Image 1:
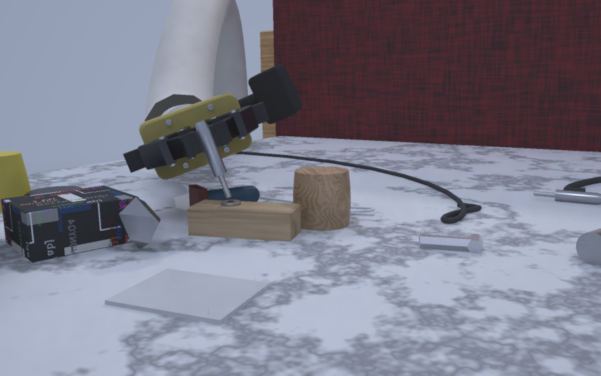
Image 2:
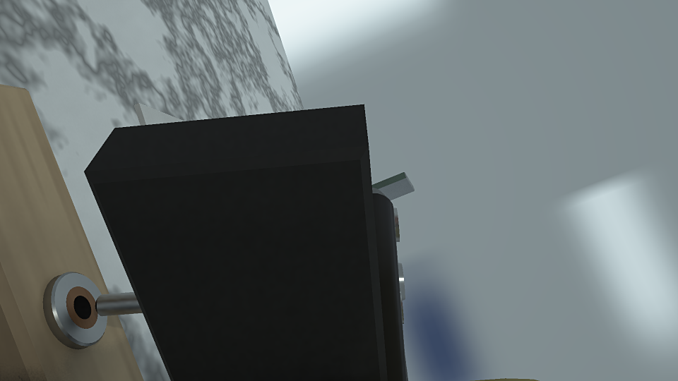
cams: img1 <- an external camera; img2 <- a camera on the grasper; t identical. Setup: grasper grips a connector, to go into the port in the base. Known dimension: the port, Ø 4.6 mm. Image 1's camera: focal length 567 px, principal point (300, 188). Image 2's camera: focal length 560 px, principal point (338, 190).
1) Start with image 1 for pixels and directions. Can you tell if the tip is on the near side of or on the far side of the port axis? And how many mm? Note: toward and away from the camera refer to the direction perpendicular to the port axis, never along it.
0.2 mm to the near side
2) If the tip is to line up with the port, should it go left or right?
right
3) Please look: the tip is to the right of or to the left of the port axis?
left
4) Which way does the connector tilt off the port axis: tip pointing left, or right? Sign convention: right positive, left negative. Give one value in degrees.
18
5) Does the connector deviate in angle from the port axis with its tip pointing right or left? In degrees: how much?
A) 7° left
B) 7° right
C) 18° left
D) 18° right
D
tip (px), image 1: (229, 197)
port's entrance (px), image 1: (230, 201)
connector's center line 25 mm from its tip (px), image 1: (216, 164)
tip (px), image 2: (98, 305)
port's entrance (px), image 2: (82, 307)
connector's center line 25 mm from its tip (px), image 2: (230, 295)
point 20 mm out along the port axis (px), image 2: (174, 270)
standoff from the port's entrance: 2.9 mm
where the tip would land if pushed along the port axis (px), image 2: (85, 310)
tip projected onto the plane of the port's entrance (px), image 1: (229, 201)
